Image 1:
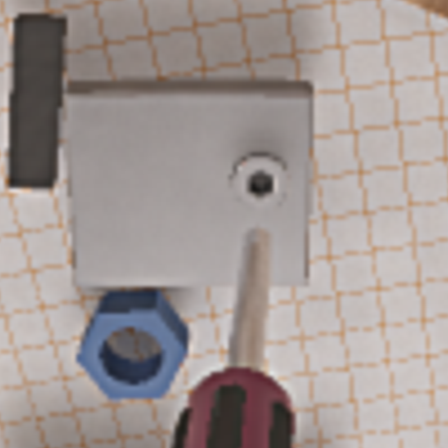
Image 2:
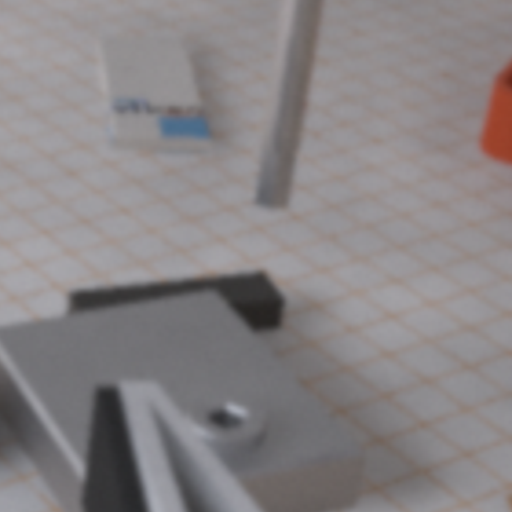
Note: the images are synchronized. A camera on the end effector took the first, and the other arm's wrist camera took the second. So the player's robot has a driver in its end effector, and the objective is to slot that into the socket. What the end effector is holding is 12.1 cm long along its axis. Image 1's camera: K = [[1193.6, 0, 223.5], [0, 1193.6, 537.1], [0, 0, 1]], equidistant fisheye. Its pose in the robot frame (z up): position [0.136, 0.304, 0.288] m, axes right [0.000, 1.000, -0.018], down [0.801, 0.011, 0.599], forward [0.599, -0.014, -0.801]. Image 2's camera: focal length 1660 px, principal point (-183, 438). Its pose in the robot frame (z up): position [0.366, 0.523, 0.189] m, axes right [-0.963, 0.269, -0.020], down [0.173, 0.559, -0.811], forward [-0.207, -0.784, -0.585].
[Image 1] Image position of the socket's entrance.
(260, 184)
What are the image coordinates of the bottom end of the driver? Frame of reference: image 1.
(258, 239)
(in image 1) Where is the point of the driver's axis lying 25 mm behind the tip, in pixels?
(253, 287)
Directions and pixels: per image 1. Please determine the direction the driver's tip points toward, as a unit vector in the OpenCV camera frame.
[0.06, -0.58, 0.81]
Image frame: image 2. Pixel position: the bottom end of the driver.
(271, 203)
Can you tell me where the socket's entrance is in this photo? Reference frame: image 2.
(226, 416)
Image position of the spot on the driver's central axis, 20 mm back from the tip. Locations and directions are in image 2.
(288, 87)
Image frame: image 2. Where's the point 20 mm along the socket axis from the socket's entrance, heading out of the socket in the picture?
(241, 321)
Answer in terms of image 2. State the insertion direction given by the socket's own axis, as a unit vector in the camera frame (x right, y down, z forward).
[0.02, 0.81, 0.58]
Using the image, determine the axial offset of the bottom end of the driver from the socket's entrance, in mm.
41.8
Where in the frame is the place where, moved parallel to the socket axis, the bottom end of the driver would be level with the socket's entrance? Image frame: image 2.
(238, 410)
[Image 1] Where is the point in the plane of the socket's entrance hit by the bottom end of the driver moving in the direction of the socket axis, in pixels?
(256, 173)
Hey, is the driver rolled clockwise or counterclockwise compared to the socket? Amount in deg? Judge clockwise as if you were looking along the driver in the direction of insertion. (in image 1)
Unclear from this view: probably between 29 degrees clockwise and 4 degrees counterclockwise. A closer look or another angle would help.
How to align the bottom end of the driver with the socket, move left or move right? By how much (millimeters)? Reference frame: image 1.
0.9 mm right
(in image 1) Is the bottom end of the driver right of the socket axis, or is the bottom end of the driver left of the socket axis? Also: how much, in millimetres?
0.9 mm left
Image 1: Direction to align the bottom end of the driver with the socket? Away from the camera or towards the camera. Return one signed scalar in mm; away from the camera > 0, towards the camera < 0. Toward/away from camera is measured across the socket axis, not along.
2.9
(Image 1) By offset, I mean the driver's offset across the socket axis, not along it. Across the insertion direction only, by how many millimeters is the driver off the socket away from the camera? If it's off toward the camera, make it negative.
-2.9 mm
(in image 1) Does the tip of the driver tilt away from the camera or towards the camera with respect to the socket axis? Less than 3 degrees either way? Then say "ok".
ok
